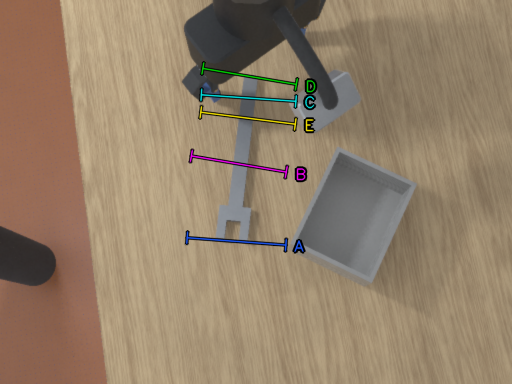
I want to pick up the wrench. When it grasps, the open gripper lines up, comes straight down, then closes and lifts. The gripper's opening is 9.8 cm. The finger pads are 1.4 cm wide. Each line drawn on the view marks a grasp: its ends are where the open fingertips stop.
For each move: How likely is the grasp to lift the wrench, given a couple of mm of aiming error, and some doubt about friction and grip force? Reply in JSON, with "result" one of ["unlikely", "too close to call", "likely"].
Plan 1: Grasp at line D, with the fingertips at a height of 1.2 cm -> {"result": "unlikely"}
